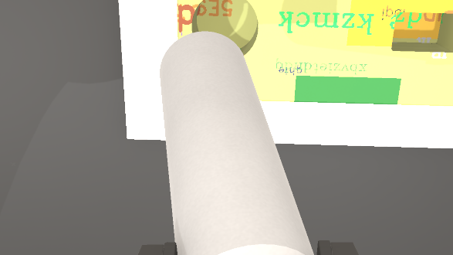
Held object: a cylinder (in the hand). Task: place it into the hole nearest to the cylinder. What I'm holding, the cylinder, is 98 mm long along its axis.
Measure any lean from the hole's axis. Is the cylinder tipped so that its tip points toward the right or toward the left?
Its tip points toward the left.
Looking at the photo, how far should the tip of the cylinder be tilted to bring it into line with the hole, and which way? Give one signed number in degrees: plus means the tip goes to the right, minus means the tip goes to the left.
9°
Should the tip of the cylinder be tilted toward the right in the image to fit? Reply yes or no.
yes
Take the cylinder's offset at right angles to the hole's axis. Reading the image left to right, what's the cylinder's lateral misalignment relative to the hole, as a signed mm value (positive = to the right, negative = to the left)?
-4.5 mm
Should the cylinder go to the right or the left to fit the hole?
It should go to the right.
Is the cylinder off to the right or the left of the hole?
It's off to the left.
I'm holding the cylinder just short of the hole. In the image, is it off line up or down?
down
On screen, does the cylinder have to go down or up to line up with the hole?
Up
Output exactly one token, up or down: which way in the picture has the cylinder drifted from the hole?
down
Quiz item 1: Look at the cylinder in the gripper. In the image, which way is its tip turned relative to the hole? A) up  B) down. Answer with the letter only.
A
